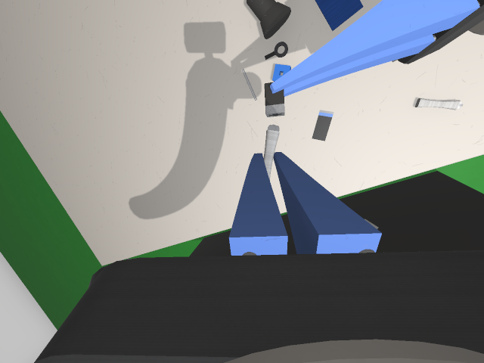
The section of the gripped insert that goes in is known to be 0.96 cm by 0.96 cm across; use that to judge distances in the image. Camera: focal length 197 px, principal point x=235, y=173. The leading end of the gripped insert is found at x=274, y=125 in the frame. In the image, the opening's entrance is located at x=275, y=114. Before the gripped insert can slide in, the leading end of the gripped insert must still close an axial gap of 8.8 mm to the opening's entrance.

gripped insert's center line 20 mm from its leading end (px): x=269, y=149
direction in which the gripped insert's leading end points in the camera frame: [0.17, -0.98, -0.05]
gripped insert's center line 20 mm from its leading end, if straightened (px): x=275, y=149
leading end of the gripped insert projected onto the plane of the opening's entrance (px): x=273, y=114

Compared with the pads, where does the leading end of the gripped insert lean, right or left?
right

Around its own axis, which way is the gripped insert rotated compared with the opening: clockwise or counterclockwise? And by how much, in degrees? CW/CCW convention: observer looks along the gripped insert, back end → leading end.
Hard to tell from this view: probably between 9.0° clockwise and 31.0° counterclockwise. A closer look or another angle would help.

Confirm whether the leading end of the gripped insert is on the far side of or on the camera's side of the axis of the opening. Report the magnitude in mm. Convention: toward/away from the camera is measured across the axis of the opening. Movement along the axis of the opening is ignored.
Hard to tell from this view: somewhere between 10.0 mm to the camera's side and 9.0 mm to the far side. A closer look or another angle would help.

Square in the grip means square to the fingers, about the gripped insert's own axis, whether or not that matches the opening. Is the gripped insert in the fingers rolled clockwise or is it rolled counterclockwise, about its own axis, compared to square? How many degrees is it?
Hard to tell from this view: probably between 5.0° clockwise and 35.0° counterclockwise. A closer look or another angle would help.

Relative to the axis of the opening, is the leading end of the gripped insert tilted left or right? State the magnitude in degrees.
12.3° right

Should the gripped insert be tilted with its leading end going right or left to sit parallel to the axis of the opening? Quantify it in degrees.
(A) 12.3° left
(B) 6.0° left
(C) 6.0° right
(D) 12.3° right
A

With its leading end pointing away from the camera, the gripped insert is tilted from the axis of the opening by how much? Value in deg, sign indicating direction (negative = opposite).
4.9
